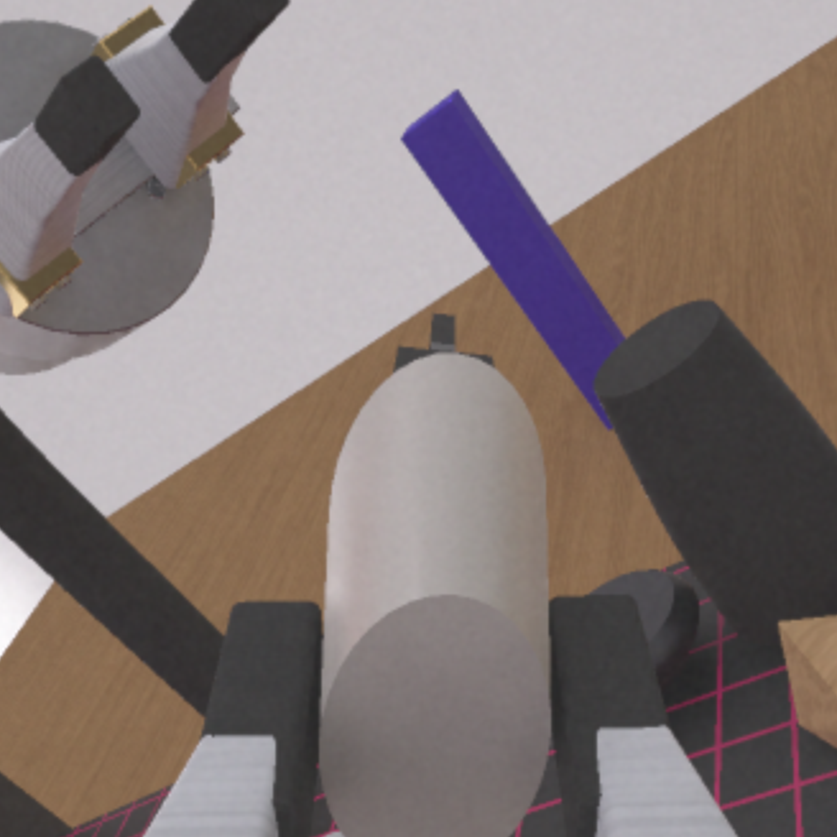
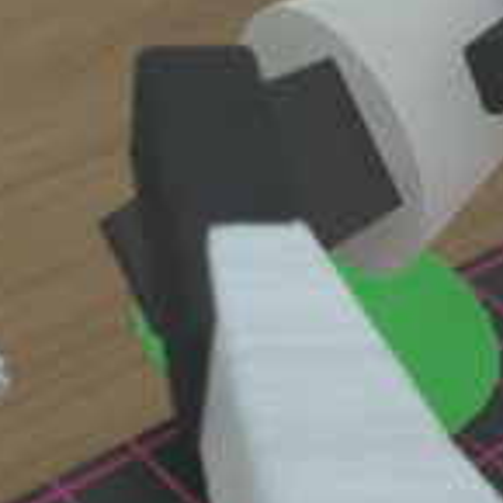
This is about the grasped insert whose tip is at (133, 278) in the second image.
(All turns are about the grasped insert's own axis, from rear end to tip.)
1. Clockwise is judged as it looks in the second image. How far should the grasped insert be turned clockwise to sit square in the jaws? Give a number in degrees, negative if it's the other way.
7
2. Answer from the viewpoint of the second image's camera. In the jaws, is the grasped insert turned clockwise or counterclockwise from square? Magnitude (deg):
7 degrees counterclockwise
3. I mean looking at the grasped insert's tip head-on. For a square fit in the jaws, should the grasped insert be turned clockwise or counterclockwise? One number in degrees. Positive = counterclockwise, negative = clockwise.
-7
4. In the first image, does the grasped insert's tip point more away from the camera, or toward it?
away
